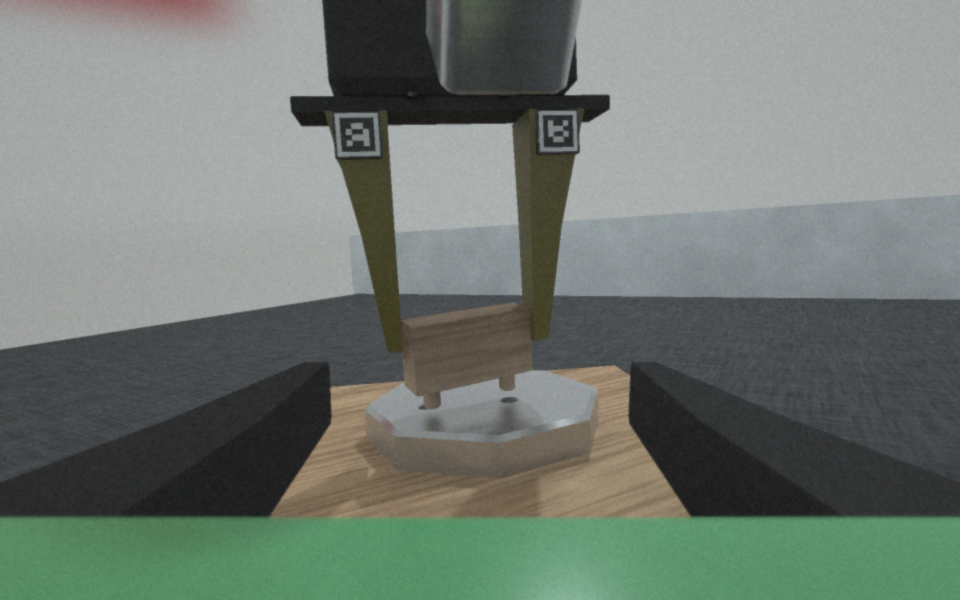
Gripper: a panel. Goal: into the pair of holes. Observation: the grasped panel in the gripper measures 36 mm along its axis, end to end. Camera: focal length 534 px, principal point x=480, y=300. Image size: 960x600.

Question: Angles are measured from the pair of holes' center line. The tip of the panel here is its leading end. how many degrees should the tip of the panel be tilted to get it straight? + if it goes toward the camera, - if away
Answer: +5.5°
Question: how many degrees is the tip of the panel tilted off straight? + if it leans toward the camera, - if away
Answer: -5.5°
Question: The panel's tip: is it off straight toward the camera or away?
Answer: Away, by 5.5°.
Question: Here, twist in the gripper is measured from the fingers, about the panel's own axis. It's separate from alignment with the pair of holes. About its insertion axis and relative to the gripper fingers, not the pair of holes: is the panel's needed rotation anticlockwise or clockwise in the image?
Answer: clockwise
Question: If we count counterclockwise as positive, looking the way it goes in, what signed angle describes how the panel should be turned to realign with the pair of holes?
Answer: -20.9°
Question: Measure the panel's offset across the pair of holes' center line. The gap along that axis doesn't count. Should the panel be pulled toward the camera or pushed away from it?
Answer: pushed
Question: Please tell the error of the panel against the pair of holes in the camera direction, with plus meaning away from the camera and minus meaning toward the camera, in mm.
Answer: -2.9 mm
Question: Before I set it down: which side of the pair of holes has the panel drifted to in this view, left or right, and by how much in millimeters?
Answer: Right, 1.3 millimeters
